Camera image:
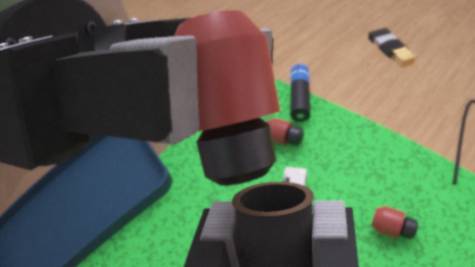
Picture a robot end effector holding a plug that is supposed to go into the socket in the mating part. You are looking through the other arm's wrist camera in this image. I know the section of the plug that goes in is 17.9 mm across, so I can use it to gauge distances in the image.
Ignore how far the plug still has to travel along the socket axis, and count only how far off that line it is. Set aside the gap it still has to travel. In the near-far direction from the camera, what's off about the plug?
It's too near the camera.

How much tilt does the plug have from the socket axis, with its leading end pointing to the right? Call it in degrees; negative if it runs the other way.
7.2

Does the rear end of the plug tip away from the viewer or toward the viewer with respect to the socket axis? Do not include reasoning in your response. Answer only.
Away

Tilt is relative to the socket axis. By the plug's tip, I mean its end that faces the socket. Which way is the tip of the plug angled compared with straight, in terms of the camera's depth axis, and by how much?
Toward the camera, 8.3°

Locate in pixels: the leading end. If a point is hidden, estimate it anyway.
(242, 177)

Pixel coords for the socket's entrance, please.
(272, 197)

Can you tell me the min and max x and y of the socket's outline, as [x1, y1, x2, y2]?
[239, 184, 305, 212]

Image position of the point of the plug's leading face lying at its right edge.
(267, 172)

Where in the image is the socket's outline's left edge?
(239, 200)

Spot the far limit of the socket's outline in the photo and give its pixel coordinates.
(270, 184)

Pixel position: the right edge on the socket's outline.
(305, 194)

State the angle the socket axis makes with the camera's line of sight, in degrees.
65.8°

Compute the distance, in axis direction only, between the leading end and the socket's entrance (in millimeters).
9.4 mm

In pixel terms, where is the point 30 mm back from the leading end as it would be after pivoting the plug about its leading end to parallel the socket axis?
(232, 52)

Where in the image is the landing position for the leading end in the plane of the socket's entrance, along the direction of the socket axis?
(246, 212)
